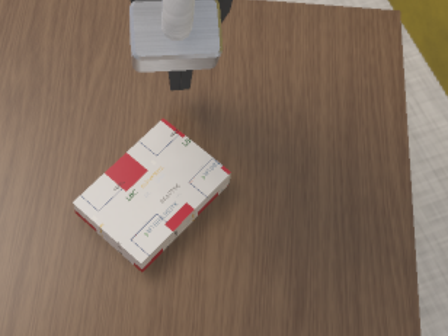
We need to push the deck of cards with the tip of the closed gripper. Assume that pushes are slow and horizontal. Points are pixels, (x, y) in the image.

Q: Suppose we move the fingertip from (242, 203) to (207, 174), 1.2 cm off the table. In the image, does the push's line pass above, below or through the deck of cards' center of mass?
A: Above it

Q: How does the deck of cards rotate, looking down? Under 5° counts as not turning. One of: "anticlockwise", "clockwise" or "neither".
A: anticlockwise
